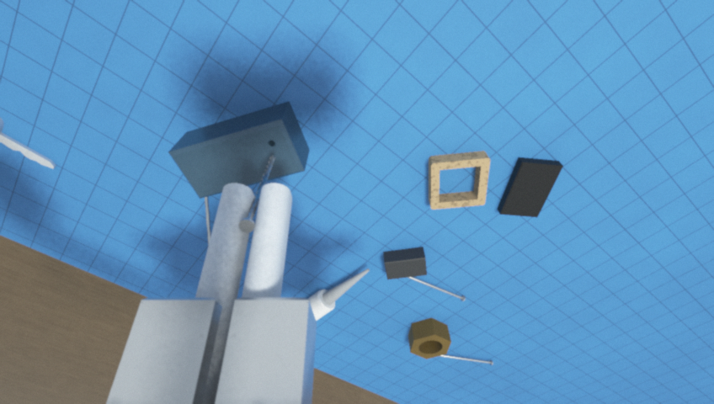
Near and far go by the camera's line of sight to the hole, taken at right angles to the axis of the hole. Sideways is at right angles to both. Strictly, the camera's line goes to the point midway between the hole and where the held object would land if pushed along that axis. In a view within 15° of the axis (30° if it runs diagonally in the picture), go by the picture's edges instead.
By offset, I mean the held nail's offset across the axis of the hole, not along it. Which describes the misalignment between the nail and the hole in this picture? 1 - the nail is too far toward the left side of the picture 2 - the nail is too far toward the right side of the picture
2
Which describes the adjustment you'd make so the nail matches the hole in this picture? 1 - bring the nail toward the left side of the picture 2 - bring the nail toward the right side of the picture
1
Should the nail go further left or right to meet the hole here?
left
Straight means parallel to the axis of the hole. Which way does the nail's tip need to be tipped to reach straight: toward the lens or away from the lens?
Toward the lens, by 9°.
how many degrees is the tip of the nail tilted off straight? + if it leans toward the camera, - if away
-9°
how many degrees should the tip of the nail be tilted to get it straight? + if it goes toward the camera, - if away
+9°
